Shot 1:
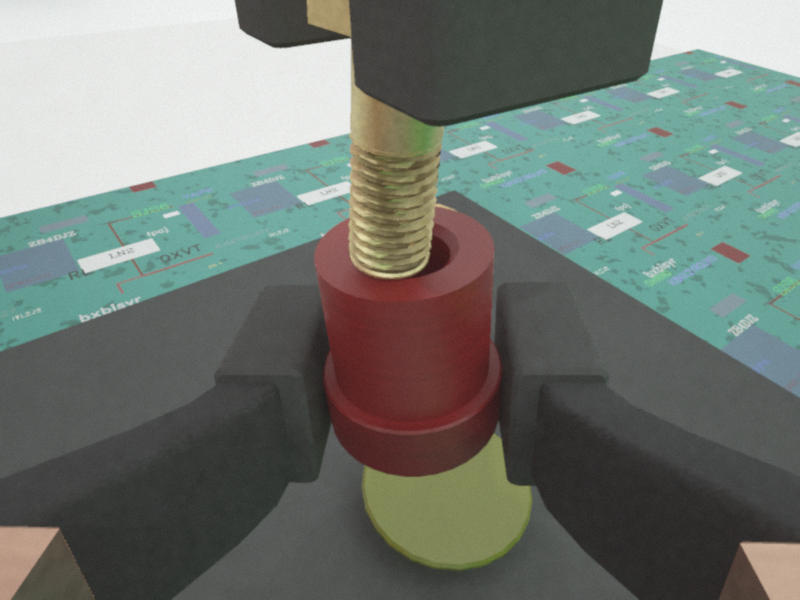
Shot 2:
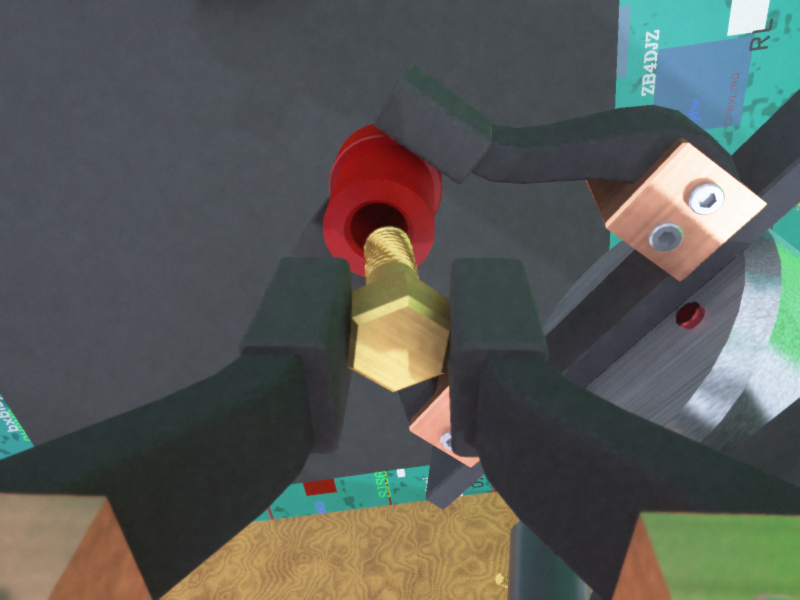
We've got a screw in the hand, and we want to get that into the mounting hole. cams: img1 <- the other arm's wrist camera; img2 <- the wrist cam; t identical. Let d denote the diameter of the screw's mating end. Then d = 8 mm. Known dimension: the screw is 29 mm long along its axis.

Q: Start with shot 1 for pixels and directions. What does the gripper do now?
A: Tilt the screw's tail end 7 degrees to the left and 4 degrees away from the viewer, pivoting on its tip. Shift the screw 2 mm to the right and 3 mm away from the viewer. Then push it straight in.
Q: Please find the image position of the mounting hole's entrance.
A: (403, 247)
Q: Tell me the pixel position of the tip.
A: (389, 256)
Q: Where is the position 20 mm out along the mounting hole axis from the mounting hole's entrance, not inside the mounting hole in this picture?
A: (389, 38)
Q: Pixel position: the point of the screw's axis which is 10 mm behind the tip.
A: (394, 163)
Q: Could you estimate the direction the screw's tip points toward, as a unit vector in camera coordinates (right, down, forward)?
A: [-0.06, 0.76, 0.64]
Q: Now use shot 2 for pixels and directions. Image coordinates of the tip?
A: (388, 247)
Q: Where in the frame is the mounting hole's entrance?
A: (378, 232)
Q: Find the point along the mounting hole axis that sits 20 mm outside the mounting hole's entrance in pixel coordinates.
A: (367, 302)
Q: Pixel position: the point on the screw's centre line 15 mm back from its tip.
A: (393, 292)
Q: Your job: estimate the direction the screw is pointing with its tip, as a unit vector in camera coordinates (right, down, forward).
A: [-0.07, -0.49, 0.87]
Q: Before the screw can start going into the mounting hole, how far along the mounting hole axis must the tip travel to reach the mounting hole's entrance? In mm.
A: 1 mm
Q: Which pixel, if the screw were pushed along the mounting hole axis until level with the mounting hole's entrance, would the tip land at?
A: (388, 245)
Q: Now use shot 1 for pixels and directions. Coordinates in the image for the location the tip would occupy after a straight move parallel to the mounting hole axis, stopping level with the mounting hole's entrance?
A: (389, 261)
